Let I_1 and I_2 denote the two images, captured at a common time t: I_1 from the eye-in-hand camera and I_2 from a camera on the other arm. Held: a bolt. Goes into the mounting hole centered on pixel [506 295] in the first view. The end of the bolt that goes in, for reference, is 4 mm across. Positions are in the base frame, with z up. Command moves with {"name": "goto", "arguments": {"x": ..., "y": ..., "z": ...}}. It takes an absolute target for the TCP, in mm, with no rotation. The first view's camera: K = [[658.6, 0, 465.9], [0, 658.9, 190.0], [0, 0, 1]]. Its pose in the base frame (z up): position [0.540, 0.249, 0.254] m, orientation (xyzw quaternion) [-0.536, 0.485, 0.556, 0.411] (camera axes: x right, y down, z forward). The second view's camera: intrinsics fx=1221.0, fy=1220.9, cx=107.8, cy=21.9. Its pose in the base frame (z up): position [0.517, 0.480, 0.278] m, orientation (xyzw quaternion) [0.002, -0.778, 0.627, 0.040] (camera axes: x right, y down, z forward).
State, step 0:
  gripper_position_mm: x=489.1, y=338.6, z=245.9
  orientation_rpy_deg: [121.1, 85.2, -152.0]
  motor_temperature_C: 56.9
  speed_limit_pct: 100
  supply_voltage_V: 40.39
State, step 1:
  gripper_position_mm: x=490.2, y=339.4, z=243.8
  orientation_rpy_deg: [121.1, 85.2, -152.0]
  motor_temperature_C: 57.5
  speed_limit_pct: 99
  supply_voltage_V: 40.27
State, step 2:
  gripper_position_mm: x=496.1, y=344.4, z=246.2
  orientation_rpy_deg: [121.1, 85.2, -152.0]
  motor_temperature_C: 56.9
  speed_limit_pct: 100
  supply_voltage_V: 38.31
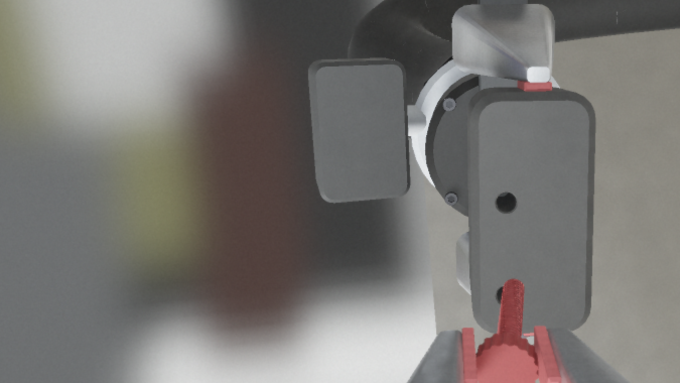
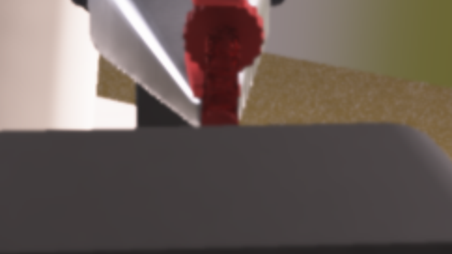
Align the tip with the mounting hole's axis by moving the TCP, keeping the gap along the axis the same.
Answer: {"name": "goto", "arguments": {"x": 488.2, "y": 344.4, "z": 246.7}}
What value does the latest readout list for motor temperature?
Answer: 56.9 C
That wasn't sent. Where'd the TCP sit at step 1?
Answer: x=490.2, y=339.4, z=243.8
